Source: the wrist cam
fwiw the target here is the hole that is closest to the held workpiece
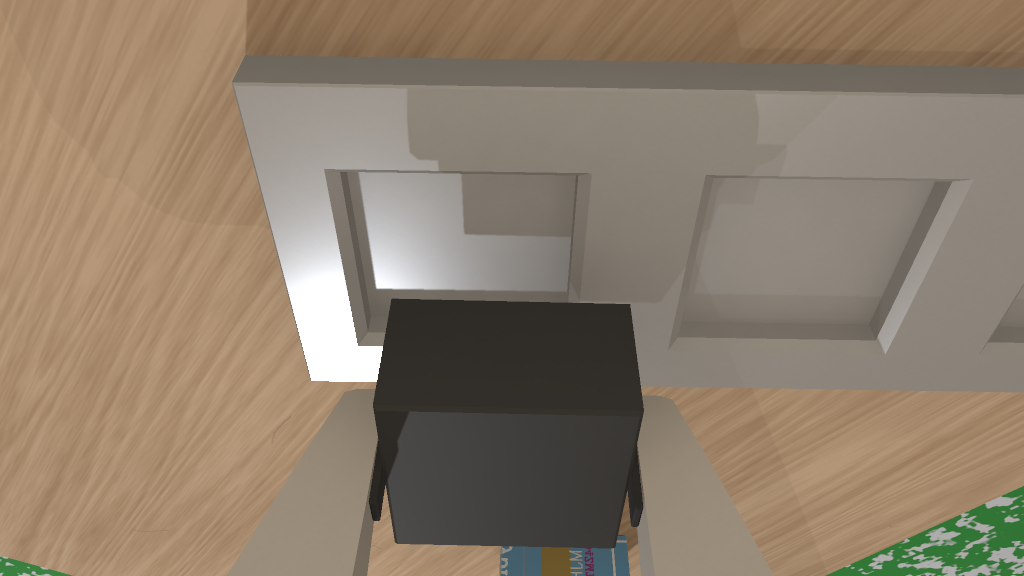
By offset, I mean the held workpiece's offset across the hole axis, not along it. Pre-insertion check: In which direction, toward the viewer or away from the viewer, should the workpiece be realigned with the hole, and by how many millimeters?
Toward the viewer, 12 mm

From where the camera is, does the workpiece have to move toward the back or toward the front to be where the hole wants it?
front

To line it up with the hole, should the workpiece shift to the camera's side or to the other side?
the camera's side

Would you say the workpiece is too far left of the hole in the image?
No

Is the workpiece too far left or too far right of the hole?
right

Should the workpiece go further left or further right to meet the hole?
left
